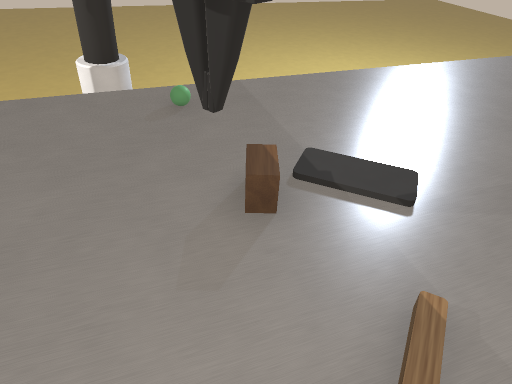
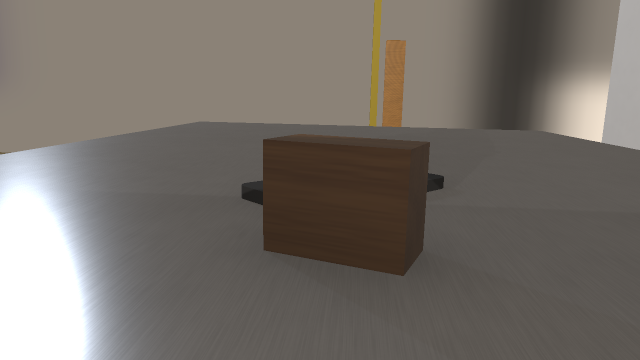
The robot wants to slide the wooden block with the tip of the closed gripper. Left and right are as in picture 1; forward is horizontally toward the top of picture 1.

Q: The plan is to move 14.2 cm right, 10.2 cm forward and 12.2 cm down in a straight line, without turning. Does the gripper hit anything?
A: Yes.
